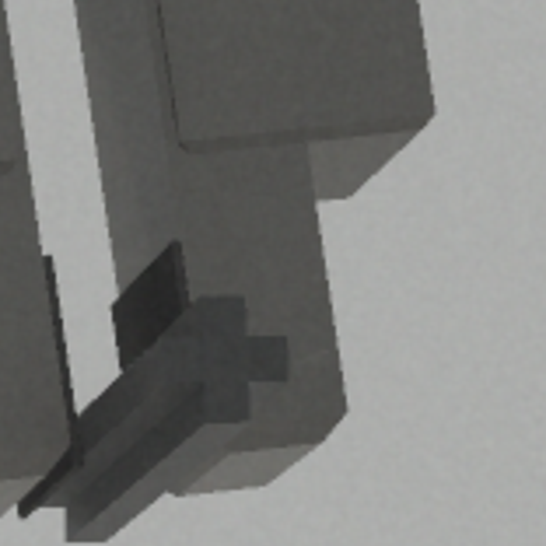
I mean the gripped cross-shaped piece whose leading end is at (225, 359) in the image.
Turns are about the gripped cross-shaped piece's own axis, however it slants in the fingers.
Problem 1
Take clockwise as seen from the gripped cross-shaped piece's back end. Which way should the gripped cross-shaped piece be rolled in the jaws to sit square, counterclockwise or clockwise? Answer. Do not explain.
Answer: Clockwise

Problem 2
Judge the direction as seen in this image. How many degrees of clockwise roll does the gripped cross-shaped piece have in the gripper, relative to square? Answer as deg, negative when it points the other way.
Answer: 6

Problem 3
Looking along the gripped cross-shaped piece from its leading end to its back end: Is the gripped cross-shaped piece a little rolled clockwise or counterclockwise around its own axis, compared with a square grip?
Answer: Clockwise
